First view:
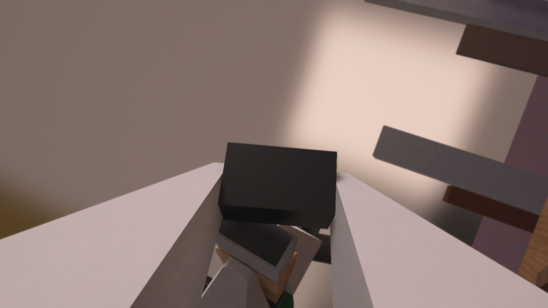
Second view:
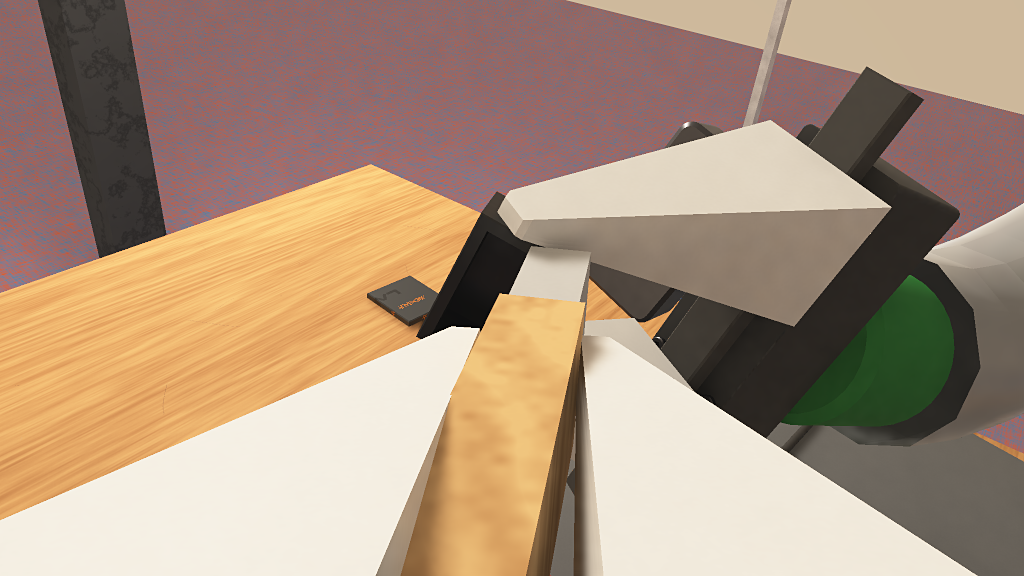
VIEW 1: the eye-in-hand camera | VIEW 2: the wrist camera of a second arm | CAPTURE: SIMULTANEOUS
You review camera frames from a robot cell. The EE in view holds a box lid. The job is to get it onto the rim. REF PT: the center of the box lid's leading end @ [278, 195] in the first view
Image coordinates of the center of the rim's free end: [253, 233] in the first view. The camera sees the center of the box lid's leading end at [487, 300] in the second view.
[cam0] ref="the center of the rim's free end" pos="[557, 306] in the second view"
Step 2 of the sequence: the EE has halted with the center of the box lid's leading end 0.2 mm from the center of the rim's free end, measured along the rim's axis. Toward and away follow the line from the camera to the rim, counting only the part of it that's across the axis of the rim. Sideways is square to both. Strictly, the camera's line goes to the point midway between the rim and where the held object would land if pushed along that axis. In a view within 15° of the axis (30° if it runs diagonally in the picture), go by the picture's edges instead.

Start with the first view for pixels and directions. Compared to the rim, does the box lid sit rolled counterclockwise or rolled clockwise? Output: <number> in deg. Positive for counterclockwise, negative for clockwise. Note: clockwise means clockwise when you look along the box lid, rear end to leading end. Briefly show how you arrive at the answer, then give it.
Across its leading end, its midline runs from [228, 191] to [328, 200]
Matched to the rim, that would run from [235, 171] to [323, 220]
So it's rolled about 25° counterclockwise
Answer: 25
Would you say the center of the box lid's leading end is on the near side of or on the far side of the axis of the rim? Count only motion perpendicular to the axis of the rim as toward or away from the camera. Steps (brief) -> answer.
The first view: leading end at [278, 195], rim at [253, 233]
The second view: leading end at [487, 300], rim at [557, 306]
Let g be the gap along the axis, d the offset away from the first view's camera, and s the offset to the right in the first view
s ≈ 7.2 mm
In the first view it looks 9.2 mm out along the axis: 0.25 g + 0.96 d - 0.13 s = 9.2
In the second view it looks -2.5 mm out along the axis: 0.43 g + 0.33 d - 0.84 s = -2.5
Solving: g = 0.2 mm, d = 10.5 mm
Answer: Far side
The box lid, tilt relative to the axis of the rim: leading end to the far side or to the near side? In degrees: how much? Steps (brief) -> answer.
If it were straight, the box lid would be seen about 20° from end-on
It's seen about 20° from end-on
Its rear end leans 20 - 20 = 0°
Answer: 0°
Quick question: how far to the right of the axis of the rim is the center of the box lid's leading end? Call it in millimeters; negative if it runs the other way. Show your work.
Leading end at [278, 195], rim at [253, 233]
Gap along the axis ≈ 0.2 mm
Pushed straight on, it lands at [278, 195]
Its miss has a component of 25.9 px right
Scale that way ≈ 3.61 px/mm
Offset = 25.9 / 3.61 = 7.2 mm
Answer: 7.2
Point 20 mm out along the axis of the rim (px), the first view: [250, 211]
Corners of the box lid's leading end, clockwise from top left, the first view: [232, 163], [329, 172], [327, 229], [223, 220]
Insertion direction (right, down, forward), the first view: [-0.01, 0.42, 0.91]
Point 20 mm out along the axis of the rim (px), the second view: [569, 266]
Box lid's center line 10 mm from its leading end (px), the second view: [498, 279]
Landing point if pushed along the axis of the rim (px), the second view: [487, 300]
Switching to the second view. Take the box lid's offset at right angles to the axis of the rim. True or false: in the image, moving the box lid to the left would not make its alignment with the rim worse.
False
